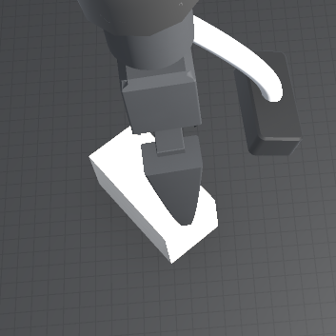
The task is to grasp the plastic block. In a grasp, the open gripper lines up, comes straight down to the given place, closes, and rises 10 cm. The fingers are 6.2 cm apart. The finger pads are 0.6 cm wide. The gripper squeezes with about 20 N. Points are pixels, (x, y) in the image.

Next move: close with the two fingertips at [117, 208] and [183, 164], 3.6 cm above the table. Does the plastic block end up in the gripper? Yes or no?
Yes
